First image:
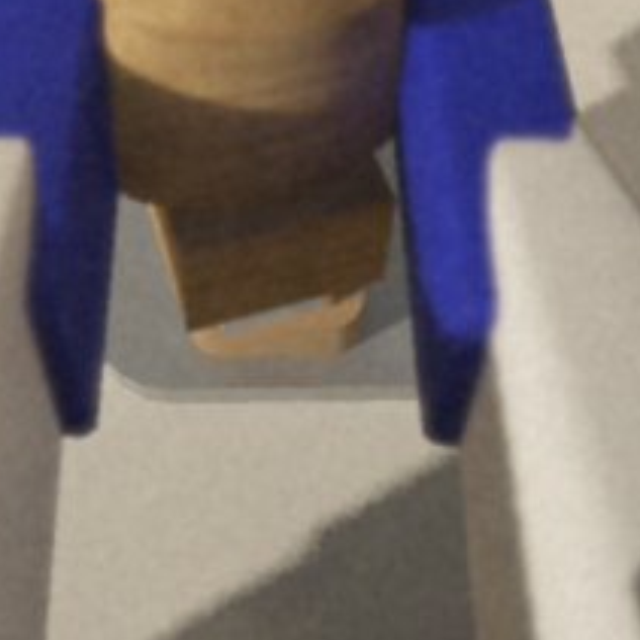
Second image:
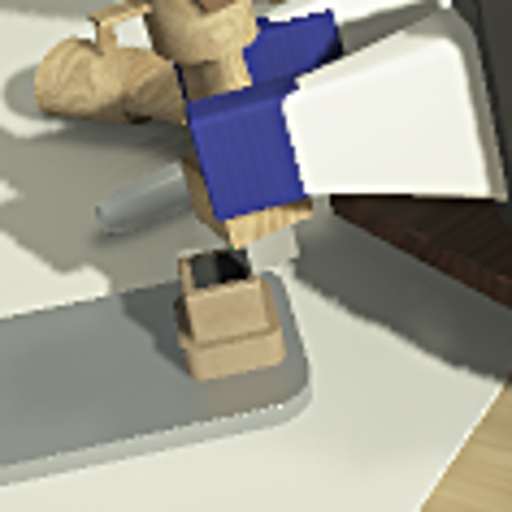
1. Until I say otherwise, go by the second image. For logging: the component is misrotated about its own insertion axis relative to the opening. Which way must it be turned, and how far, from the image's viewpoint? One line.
clockwise 18 degrees
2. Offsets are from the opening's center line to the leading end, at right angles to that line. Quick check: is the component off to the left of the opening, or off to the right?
It's off to the right.
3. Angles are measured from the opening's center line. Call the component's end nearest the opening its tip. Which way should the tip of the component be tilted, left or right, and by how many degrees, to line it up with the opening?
Left, 5 degrees
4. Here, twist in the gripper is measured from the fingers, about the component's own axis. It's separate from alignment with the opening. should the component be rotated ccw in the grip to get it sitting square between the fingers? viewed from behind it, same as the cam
no
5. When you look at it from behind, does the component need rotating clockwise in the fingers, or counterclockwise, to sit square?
clockwise
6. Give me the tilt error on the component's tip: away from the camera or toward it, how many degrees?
Toward the camera, 5°
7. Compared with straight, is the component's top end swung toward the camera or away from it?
The top end is swung away from the camera.
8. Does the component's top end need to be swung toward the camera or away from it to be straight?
The top end needs to be swung toward the camera.
